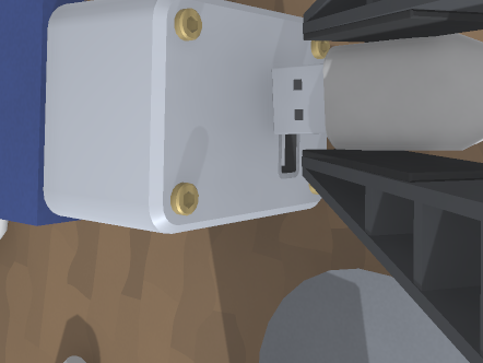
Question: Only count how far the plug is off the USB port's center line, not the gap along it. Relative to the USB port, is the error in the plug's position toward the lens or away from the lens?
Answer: Toward the lens
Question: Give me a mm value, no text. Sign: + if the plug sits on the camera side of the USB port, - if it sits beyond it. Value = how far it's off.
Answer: 4
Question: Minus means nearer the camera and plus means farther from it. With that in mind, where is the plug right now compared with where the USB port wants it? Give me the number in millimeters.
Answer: -4 mm
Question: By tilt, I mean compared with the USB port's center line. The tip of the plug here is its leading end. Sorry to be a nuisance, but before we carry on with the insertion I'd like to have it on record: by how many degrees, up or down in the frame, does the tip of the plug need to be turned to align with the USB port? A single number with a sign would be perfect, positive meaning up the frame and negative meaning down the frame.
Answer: +3°
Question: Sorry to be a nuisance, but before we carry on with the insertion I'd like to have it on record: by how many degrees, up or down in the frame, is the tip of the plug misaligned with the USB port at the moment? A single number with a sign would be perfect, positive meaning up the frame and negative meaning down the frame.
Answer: -3°
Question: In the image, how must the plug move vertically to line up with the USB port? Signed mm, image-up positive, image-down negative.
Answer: -7 mm
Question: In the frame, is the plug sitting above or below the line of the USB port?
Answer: Above
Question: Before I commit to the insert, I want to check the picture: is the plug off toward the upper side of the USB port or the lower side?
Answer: It's off toward the upper side in the picture.
